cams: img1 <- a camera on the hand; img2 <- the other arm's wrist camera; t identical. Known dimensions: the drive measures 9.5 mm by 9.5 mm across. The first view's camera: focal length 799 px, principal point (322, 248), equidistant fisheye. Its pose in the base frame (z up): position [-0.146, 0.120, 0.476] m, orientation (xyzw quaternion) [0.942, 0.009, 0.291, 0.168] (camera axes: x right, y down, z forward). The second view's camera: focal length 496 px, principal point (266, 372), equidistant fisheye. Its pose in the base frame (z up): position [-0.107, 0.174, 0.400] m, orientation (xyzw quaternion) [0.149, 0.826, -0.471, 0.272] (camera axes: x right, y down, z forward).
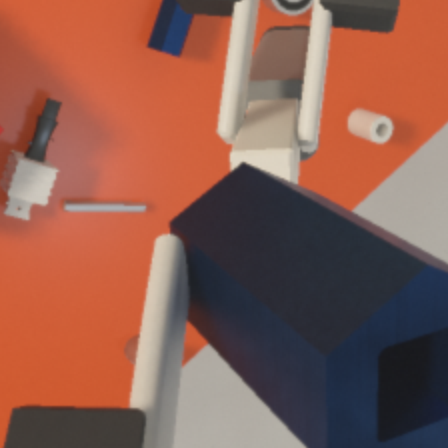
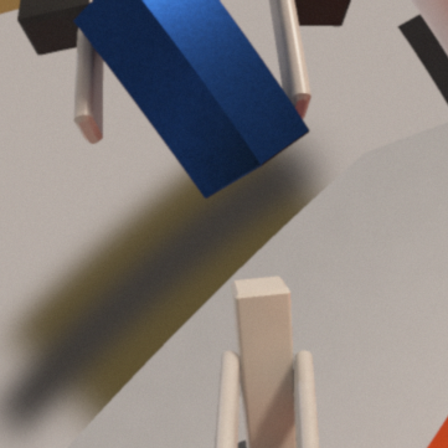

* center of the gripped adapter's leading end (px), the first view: (246, 249)
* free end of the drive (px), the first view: (263, 181)
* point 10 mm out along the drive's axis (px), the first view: (258, 203)
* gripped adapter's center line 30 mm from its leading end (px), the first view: (378, 349)
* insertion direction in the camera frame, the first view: [-0.01, -0.39, 0.92]
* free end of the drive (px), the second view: (259, 284)
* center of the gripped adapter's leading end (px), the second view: (254, 163)
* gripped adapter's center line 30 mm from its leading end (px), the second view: (154, 24)
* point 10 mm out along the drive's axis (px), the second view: (255, 228)
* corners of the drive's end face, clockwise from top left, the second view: (234, 280), (278, 276), (286, 288), (238, 293)
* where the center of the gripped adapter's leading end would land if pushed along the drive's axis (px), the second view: (262, 280)
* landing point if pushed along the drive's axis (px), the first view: (258, 194)
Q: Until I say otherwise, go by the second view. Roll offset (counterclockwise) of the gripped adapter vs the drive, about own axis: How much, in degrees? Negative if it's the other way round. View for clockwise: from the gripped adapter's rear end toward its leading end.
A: -1.6
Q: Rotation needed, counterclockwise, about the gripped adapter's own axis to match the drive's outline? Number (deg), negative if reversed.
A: 1.6
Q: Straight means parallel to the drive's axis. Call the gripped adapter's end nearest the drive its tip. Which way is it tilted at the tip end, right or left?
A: right
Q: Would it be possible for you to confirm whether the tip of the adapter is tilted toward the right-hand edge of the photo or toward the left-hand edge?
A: It is tilted toward the right-hand edge.
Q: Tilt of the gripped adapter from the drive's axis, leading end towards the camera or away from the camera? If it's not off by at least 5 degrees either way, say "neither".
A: neither
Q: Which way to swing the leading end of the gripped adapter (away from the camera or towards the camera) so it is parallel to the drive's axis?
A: towards
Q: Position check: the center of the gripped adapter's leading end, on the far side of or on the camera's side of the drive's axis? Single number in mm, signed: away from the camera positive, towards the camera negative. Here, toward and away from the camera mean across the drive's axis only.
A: 2.2
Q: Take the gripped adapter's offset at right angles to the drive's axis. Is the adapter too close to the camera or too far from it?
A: Too far
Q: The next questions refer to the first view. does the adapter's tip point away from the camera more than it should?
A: yes
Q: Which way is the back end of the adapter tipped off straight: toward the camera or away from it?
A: The back end is tipped toward the camera.
